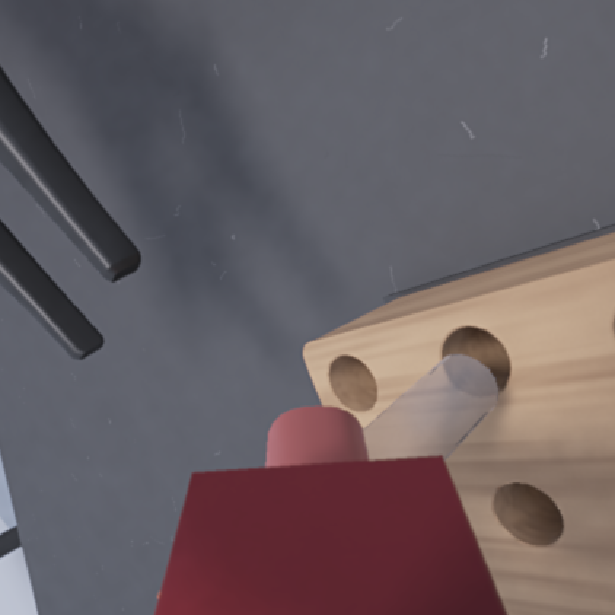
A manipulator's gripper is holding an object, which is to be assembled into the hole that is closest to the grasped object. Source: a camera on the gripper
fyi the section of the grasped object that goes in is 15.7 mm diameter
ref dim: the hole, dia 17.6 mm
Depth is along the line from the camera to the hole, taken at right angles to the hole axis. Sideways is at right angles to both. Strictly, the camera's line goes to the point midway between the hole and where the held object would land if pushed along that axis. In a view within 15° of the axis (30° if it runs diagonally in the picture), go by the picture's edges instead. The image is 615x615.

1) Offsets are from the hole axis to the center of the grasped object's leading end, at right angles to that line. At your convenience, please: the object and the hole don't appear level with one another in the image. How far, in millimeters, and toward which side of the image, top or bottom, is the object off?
Toward the bottom, 2.9 mm
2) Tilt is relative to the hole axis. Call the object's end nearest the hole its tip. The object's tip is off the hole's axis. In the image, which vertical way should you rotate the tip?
Down
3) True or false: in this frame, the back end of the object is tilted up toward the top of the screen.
False
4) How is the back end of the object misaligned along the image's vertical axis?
Tilted down
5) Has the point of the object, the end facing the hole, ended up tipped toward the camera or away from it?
Toward the camera
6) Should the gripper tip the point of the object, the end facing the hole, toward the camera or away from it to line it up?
Away from it
